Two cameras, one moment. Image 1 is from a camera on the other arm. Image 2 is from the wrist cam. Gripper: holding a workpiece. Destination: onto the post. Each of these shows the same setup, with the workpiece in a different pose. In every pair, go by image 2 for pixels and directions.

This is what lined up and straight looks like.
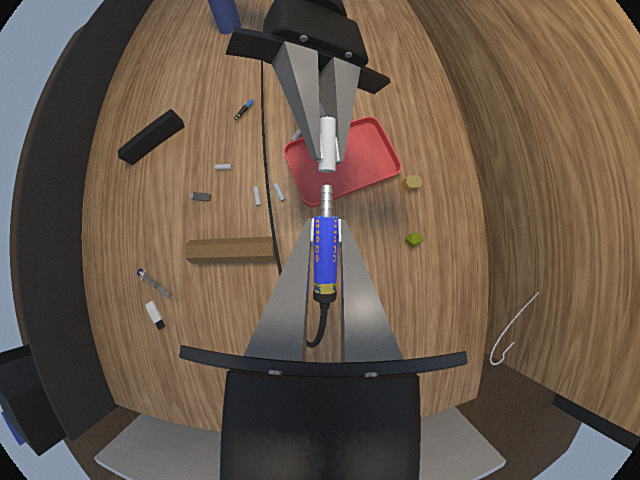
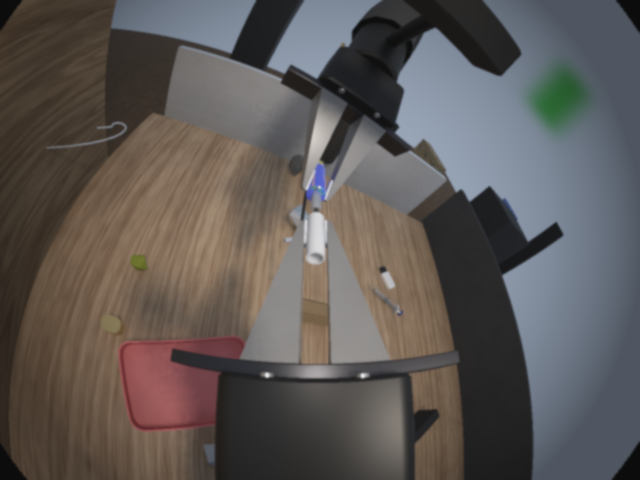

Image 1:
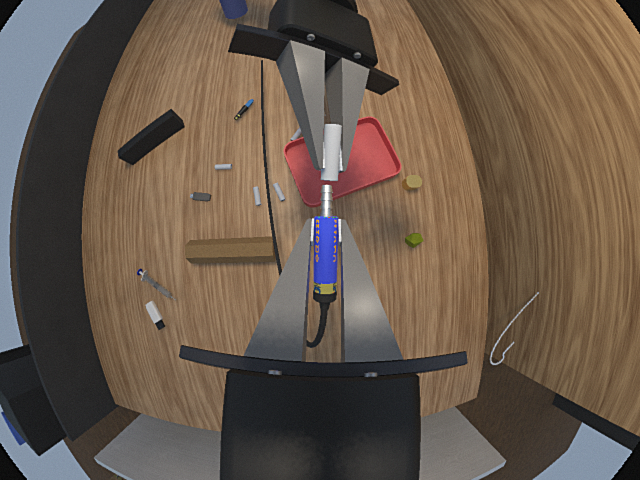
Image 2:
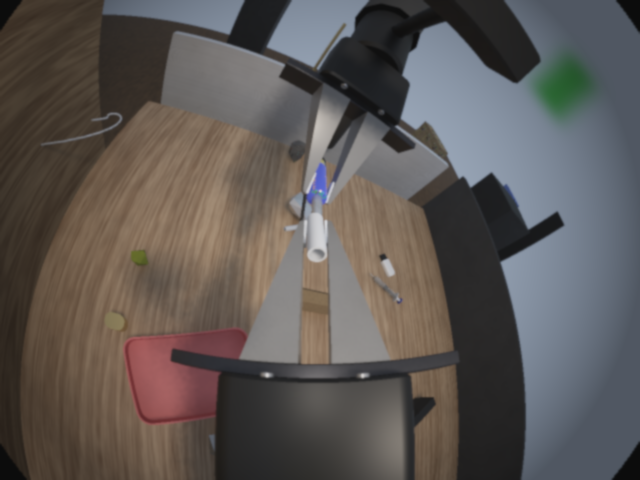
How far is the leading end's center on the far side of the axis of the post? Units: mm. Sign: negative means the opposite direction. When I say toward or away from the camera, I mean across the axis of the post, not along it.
-1
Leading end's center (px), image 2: (314, 219)
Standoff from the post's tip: 3 mm

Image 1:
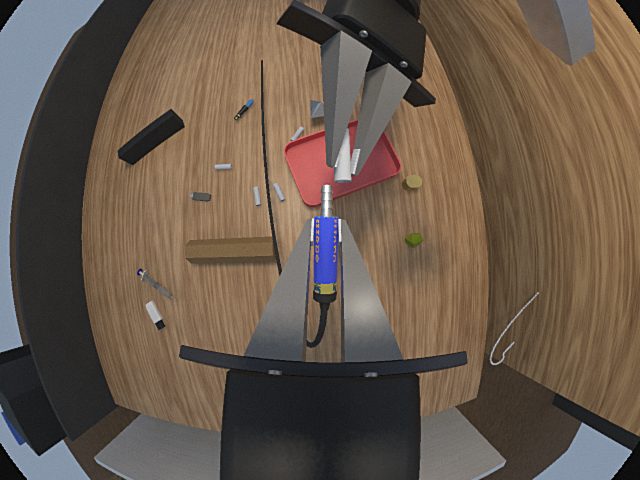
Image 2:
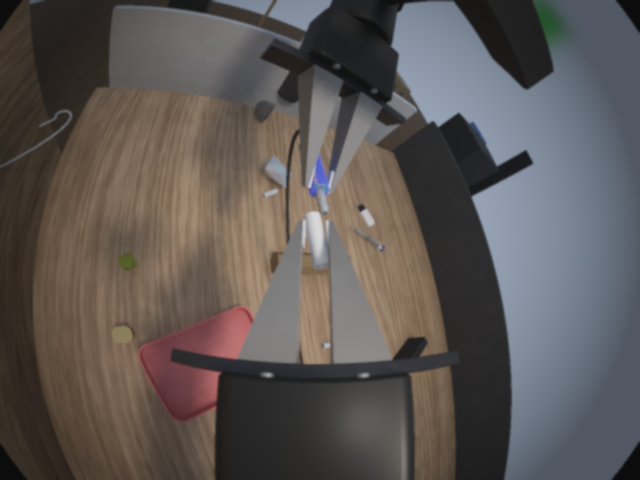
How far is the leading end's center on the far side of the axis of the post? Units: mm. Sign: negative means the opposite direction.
-5
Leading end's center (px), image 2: (311, 215)
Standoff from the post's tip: 3 mm
